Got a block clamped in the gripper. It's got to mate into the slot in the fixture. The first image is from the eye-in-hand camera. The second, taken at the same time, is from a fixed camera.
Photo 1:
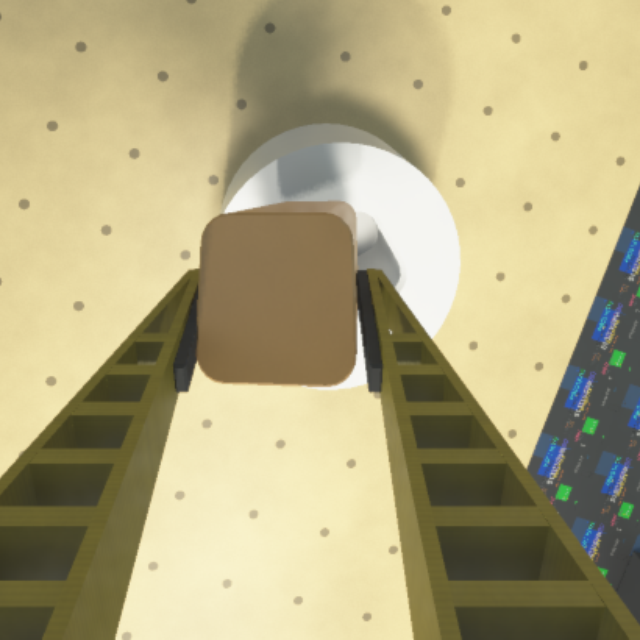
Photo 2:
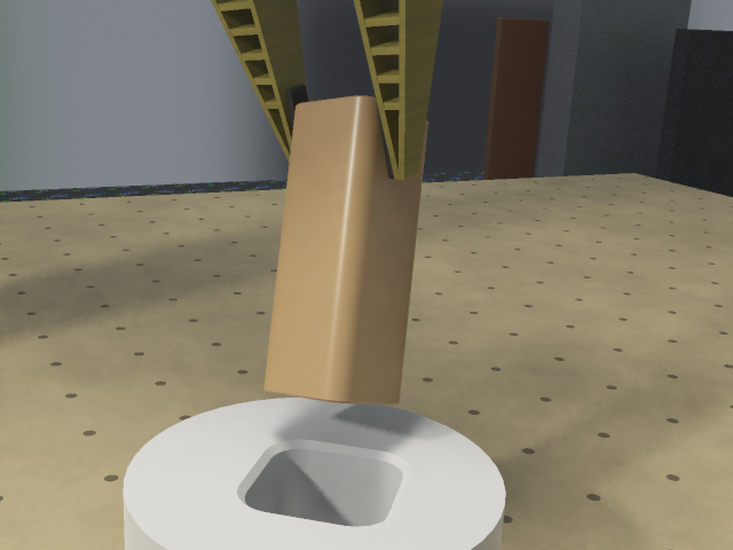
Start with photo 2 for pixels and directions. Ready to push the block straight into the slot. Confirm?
Not yet. Swing the block's rear end 4 degrees to the left and 20 degrees toward the viewer, pivoting on its tip. Roll it 28 degrees anticlockwise, as seen from its rear end. Shift the block 22.5 mm toward the viewer. Then guide it straight in.
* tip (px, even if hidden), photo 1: (314, 244)
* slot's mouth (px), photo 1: (347, 268)
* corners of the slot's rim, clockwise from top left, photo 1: (283, 252), (366, 204), (410, 282), (329, 331)
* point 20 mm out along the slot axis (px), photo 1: (357, 294)
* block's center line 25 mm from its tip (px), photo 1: (307, 254)
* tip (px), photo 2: (331, 398)
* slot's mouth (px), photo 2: (326, 479)
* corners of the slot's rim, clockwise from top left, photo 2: (281, 438), (409, 458), (380, 527), (234, 502)
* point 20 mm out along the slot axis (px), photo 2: (329, 412)
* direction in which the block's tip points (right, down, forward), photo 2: [-0.11, 0.99, -0.07]
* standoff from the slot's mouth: 14.2 mm
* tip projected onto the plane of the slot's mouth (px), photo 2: (329, 442)
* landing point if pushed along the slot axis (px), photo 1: (310, 229)
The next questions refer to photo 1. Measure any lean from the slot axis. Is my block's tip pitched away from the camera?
Yes.
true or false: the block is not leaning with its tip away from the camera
false
